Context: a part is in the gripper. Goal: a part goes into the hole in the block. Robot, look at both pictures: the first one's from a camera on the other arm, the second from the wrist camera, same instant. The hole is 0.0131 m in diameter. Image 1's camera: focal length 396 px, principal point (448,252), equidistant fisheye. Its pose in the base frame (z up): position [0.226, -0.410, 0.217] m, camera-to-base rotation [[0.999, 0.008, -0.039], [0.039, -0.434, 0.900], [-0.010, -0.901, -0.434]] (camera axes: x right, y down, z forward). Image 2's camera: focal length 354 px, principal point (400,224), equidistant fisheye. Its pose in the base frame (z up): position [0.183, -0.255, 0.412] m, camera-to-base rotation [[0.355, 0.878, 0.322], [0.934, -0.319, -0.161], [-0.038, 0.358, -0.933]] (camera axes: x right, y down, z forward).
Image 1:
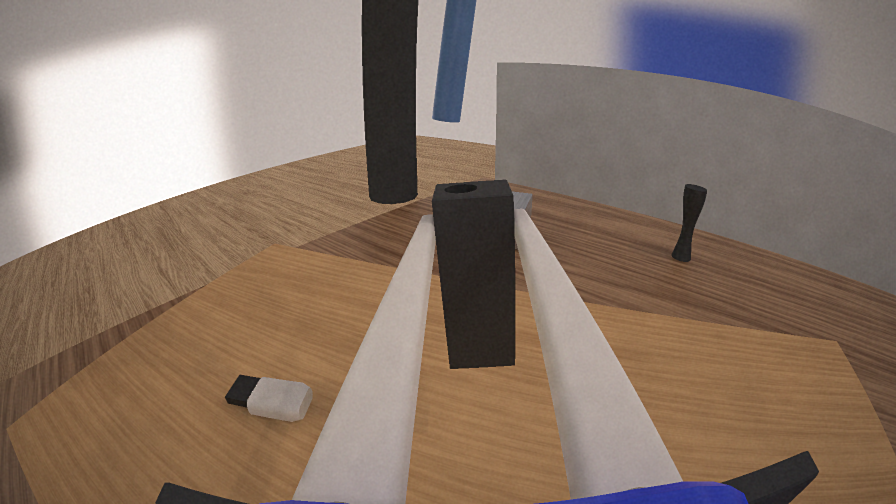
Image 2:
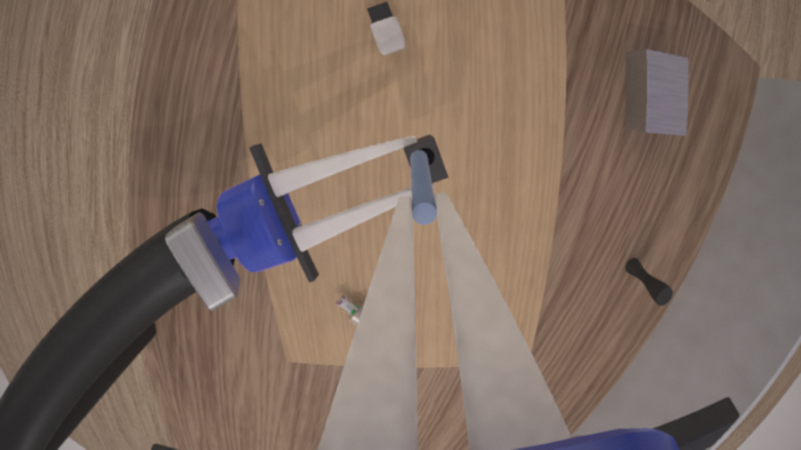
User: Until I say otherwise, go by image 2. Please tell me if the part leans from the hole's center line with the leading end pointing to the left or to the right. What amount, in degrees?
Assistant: 1° left
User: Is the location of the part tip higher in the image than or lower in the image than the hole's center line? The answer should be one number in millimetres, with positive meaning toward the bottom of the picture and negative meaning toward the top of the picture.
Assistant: -2
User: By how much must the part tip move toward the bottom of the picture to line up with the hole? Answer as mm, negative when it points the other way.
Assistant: 2
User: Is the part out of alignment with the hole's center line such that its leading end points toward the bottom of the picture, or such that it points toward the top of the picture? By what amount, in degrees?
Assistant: 12° up
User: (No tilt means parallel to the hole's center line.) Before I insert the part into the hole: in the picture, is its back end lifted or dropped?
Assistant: Dropped
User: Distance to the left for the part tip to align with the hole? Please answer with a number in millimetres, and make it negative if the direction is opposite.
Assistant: -5
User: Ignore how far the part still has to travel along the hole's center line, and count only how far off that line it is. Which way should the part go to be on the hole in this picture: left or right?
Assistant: right
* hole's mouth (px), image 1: (460,188)
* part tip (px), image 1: (445,119)
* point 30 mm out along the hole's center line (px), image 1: (454,111)
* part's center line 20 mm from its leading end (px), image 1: (452,65)
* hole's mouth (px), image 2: (425,157)
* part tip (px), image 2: (418,158)
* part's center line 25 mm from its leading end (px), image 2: (420,172)
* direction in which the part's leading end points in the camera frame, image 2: [0.02, -0.48, 0.88]
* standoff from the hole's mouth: 27 mm
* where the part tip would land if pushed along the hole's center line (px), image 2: (418,154)
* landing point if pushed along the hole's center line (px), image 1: (452,191)
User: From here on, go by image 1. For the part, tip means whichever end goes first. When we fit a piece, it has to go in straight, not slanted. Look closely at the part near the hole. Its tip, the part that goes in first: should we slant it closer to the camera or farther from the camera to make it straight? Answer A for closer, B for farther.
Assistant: A
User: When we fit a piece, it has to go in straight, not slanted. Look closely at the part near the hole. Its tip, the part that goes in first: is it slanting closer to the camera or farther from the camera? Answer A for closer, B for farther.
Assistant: B
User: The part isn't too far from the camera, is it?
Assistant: No, it isn't.
